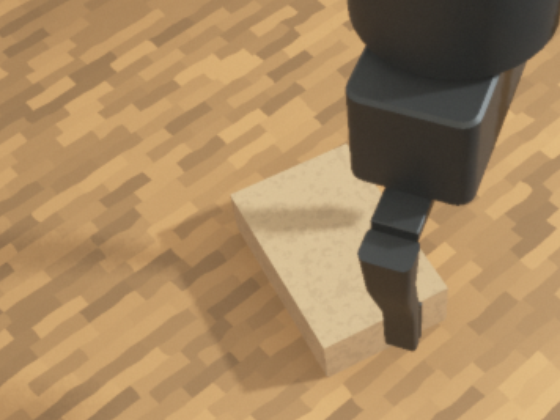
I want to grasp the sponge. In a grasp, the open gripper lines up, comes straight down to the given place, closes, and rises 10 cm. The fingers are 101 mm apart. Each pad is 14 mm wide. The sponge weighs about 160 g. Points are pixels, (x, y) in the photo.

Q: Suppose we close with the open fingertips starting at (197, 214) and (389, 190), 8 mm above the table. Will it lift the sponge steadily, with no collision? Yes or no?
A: No
